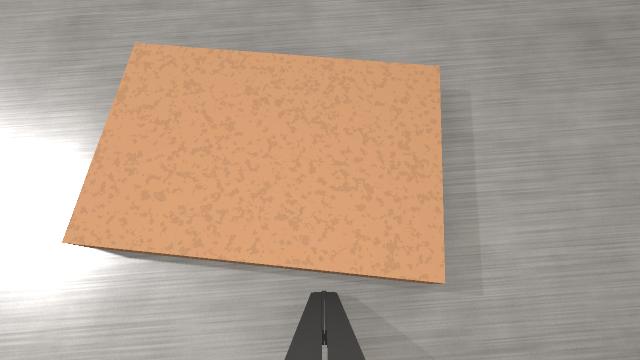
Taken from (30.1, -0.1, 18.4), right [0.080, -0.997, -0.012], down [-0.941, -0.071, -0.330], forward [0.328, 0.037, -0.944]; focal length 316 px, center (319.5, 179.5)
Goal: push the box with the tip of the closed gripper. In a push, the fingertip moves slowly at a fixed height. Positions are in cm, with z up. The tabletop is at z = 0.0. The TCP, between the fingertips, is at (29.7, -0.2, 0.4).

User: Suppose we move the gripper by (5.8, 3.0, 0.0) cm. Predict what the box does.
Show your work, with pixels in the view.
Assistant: The push goes from (324, 297) to (282, 190).
In the view, it goes mostly up.
The center of mass is at (271, 153). Projected to the push's height, it's at (272, 158).
The push's line passes through the center of mass.
Pushing up, through the center of mass, slides it with almost no turn.
Answer: It slides along with almost no turn.

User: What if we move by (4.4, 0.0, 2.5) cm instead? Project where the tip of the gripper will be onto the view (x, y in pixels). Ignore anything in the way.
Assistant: (330, 205)
